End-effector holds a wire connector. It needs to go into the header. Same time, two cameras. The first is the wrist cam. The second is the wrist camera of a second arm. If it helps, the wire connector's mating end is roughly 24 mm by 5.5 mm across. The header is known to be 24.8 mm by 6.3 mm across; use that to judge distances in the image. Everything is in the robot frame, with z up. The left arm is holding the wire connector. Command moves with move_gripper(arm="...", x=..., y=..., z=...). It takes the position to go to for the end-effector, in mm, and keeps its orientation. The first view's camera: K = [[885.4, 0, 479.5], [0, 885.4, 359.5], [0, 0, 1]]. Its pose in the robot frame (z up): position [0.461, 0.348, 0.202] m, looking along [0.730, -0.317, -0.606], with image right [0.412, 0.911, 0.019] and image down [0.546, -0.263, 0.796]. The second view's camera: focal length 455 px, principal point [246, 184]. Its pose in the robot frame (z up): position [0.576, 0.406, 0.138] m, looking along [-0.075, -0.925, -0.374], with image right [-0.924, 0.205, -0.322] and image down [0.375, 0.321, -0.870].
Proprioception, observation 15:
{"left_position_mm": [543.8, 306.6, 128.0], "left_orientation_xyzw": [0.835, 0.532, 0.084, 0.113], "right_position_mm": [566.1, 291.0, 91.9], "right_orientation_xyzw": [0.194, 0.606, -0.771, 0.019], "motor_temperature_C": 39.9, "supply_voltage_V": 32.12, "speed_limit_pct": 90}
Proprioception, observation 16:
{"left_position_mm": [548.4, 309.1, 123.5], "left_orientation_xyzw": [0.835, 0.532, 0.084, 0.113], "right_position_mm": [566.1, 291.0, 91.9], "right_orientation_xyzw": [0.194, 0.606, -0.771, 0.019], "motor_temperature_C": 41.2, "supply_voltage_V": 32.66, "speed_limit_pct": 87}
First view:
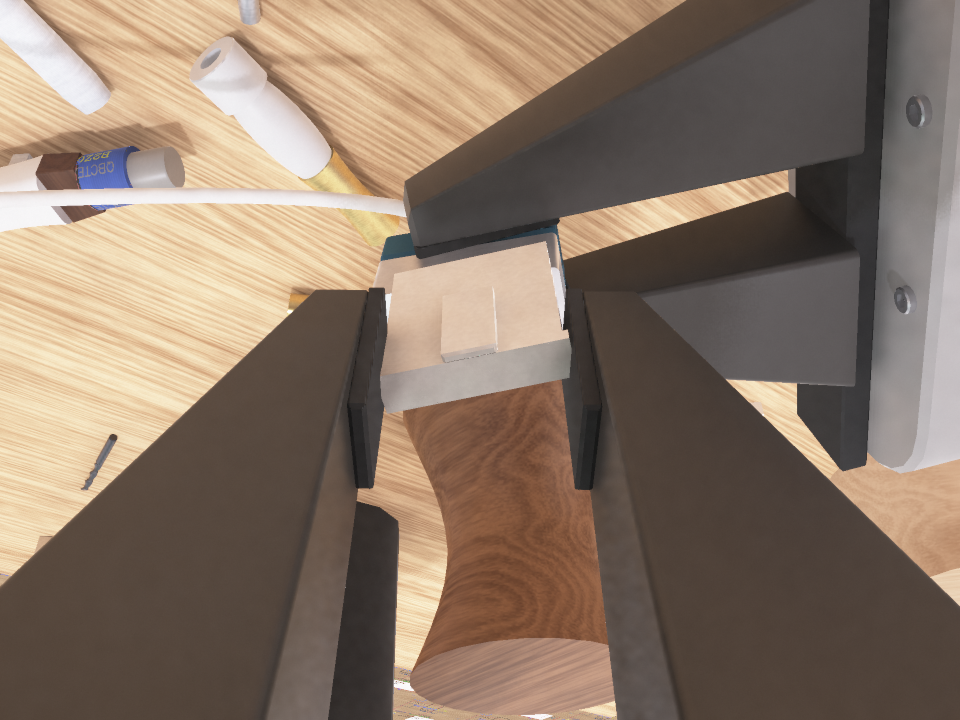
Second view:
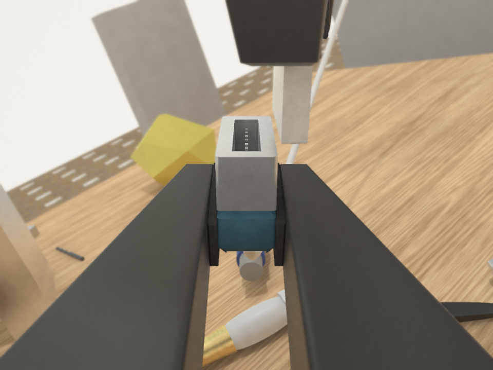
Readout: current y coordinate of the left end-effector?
309.1 mm
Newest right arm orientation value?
[0.194, 0.606, -0.771, 0.019]
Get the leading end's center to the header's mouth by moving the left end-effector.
move_gripper(arm="left", x=557.6, y=304.2, z=123.7)
